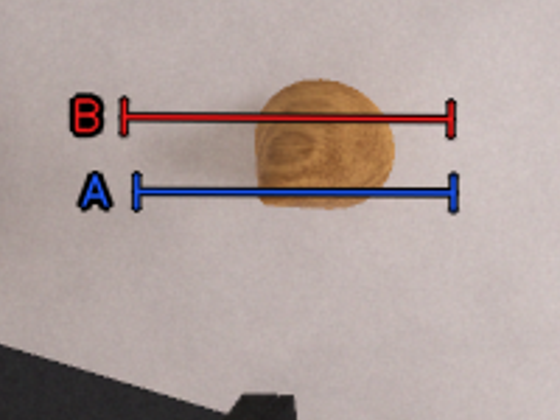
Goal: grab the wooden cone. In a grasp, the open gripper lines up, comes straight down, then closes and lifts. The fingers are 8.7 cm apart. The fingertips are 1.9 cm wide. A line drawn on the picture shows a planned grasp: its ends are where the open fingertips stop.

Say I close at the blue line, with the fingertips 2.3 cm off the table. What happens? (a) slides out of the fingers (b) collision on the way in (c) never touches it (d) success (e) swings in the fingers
d
